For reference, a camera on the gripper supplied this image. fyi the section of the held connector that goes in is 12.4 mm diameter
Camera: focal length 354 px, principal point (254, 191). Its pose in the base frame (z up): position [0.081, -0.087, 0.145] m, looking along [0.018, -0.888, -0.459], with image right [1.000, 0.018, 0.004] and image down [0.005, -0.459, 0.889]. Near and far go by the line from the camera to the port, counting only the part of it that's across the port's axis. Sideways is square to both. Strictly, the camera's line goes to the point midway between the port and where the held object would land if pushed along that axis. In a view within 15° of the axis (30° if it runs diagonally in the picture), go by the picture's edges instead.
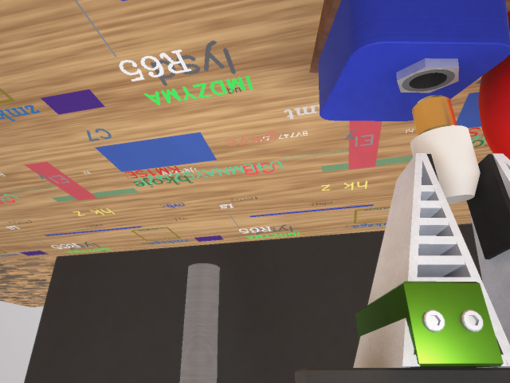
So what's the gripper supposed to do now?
Swing the held connector's tail end 7° left and 5° farther from the camera, pivoting on its tip. Shift the held connector 8.6 mm farther from the camera. Then push it straight in.
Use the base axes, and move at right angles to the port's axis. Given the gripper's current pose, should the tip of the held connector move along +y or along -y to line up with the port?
-y
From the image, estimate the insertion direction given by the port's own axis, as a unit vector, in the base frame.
[0.00, 0.31, -0.95]
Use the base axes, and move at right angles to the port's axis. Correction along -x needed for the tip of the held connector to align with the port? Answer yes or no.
No
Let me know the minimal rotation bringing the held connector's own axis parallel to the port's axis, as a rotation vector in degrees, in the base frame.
[8, -4, -1]
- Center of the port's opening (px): (427, 81)
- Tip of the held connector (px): (429, 101)
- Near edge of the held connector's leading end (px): (429, 95)
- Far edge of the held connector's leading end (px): (430, 106)
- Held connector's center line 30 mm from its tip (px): (449, 182)
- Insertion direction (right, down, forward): [0.00, -0.99, 0.16]
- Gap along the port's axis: 11.5 mm
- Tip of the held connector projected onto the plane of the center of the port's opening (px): (427, 70)
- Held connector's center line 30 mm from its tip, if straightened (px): (436, 185)
